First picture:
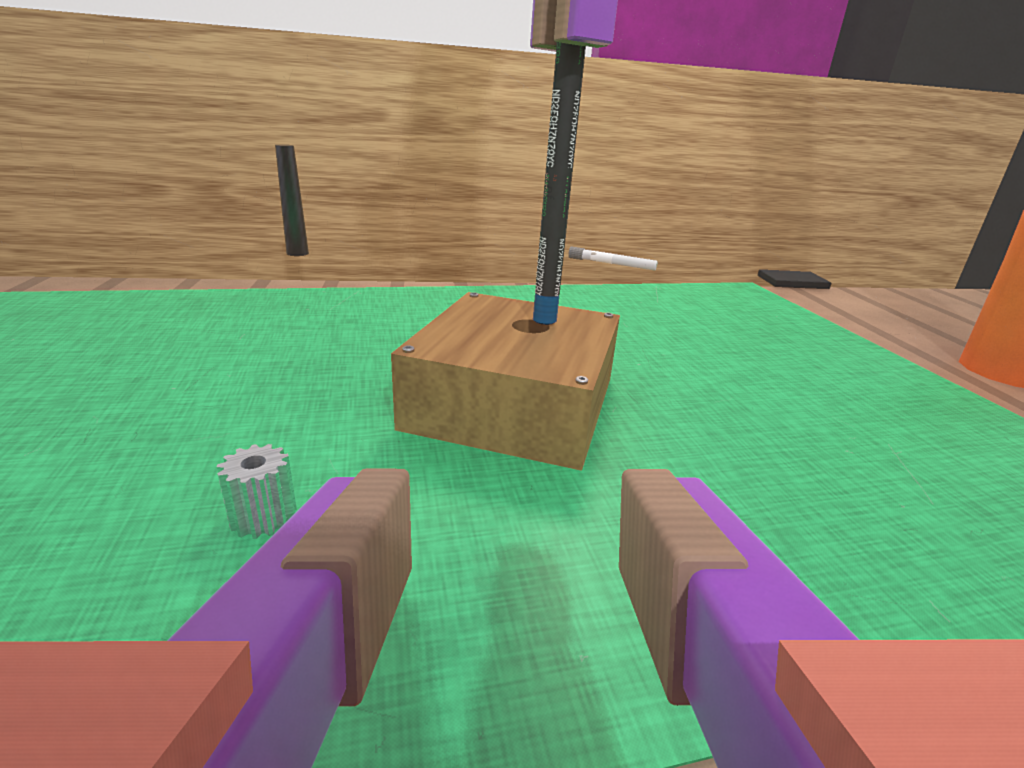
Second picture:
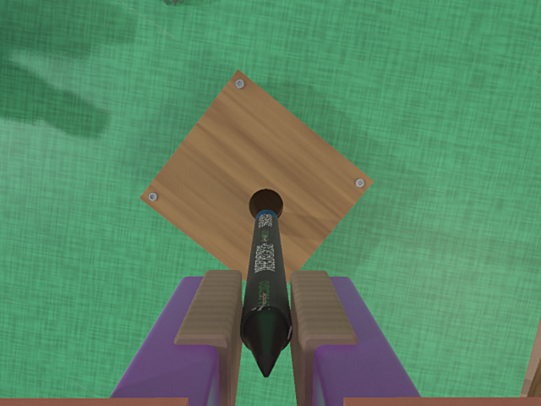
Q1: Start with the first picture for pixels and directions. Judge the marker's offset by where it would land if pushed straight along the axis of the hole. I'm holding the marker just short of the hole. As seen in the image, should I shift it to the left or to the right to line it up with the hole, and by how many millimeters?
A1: To the left, 6.7 mm
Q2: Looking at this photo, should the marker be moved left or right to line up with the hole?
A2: It should be moved left.
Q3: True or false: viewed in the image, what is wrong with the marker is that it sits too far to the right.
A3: True
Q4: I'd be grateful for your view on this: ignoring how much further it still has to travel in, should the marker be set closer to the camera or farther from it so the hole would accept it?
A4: closer
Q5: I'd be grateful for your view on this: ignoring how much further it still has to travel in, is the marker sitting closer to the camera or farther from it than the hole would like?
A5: farther
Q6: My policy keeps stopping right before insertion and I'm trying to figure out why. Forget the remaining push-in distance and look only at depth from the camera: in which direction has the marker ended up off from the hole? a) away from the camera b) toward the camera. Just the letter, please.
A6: a
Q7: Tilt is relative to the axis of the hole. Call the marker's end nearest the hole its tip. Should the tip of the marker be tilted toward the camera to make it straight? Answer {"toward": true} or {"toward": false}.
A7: {"toward": false}
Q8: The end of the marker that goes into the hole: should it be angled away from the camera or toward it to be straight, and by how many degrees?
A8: Away from the camera, 2.4°
